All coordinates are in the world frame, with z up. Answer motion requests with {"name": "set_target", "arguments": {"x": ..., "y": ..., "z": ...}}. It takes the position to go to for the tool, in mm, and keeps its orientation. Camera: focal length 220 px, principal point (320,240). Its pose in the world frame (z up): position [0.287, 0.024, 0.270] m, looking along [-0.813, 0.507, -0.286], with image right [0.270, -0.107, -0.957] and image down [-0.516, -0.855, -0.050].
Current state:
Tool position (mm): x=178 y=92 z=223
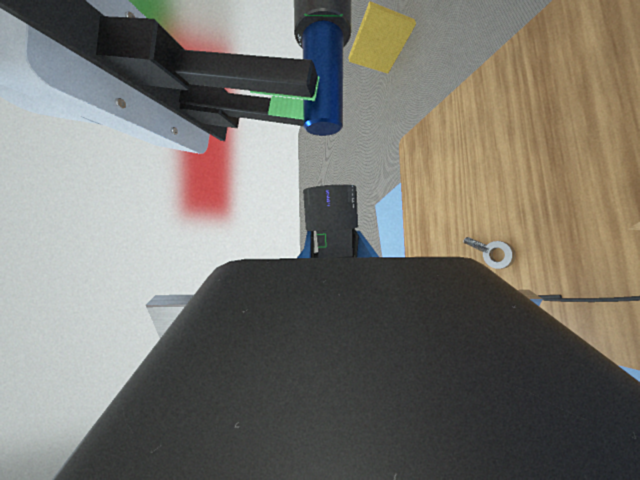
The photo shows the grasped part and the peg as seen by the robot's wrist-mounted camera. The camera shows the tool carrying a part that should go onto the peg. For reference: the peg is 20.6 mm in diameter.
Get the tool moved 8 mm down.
{"name": "set_target", "arguments": {"x": 178, "y": 92, "z": 215}}
